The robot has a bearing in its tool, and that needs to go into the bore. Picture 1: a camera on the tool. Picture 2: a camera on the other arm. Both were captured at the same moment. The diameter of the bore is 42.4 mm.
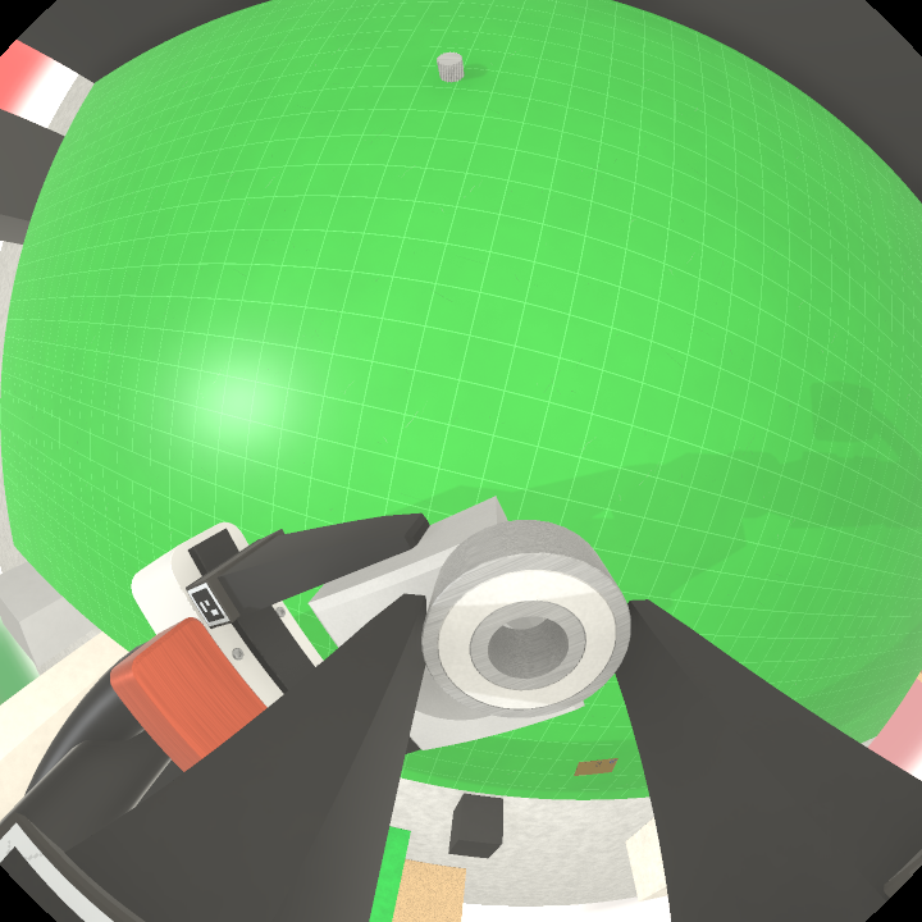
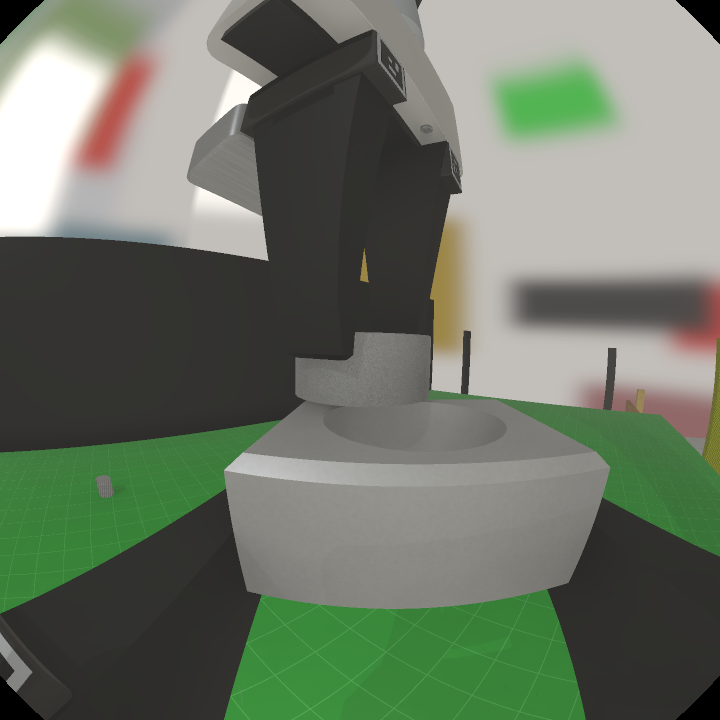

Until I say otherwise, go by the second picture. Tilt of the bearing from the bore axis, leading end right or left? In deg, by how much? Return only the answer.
right, 0.2°
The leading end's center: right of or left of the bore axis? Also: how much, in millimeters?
left, 14.4 mm
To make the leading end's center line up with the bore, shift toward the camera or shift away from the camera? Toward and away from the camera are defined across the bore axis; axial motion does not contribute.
toward
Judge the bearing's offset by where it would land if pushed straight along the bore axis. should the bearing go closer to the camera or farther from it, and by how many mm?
closer to the camera, 24.8 mm
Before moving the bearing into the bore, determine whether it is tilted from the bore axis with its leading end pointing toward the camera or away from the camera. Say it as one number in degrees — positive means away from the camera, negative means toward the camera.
-0.6
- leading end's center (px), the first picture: (522, 602)
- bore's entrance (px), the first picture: (452, 670)
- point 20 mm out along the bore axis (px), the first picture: (444, 724)
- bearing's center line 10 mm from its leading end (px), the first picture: (525, 626)
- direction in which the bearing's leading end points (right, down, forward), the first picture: [0.07, -0.17, 0.98]
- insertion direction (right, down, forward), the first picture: [0.08, -0.18, 0.98]
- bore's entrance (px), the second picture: (415, 419)
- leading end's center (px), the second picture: (362, 393)
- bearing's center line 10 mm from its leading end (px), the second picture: (362, 361)
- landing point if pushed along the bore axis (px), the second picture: (362, 397)
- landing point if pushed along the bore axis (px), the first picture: (521, 599)
